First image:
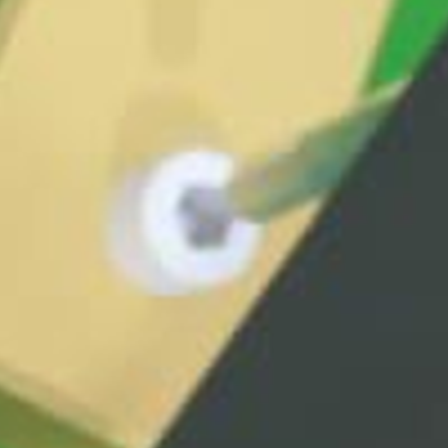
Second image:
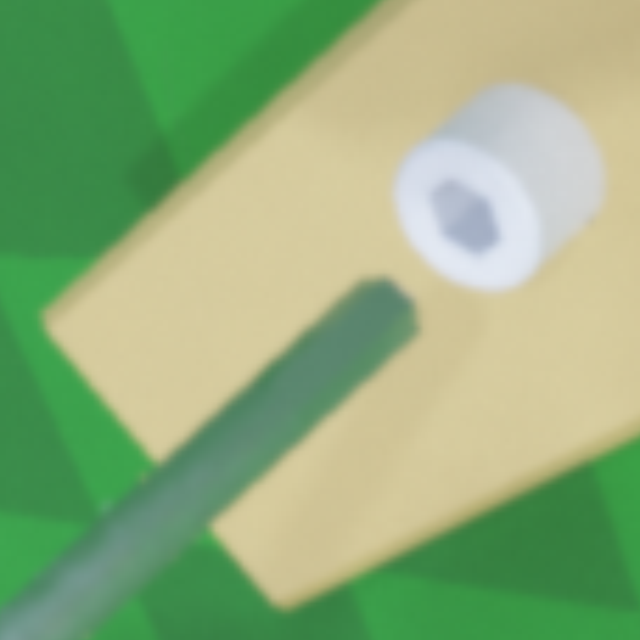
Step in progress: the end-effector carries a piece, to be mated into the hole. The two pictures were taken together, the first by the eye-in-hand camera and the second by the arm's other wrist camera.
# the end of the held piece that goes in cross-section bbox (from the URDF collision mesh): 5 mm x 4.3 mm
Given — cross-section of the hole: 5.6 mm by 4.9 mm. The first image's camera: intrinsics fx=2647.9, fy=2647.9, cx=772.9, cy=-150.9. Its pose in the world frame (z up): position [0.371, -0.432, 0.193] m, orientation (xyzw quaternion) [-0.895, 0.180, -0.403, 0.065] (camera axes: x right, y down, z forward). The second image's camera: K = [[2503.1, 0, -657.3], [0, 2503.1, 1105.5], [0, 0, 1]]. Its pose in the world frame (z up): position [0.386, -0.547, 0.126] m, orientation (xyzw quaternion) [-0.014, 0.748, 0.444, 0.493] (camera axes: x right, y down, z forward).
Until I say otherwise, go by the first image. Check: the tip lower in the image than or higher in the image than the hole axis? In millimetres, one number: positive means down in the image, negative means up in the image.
-1

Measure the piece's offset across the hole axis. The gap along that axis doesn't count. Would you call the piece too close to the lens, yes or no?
Yes

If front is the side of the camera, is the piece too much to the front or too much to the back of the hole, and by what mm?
Too much to the front, 1 mm.

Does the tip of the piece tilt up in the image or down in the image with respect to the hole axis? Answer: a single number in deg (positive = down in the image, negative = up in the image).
6

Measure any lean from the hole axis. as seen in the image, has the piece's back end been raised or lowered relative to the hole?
it's been raised.

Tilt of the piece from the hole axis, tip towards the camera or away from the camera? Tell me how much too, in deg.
Towards, 3 deg

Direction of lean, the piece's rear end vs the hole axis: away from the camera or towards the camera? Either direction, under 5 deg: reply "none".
none

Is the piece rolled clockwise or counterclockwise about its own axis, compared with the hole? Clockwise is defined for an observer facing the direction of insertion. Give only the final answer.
Clockwise

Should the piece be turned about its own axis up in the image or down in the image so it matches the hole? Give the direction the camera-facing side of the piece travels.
Down
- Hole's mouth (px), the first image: [206, 215]
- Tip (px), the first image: [247, 195]
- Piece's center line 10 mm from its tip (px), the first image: [326, 156]
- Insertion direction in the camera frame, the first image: [-0.70, 0.26, 0.67]
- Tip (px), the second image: [393, 302]
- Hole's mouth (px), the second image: [461, 219]
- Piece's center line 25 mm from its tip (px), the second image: [92, 578]
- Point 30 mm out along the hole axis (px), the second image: [112, 524]
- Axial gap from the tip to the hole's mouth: 7 mm
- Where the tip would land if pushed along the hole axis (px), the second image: [475, 231]
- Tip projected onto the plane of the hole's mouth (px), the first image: [194, 211]
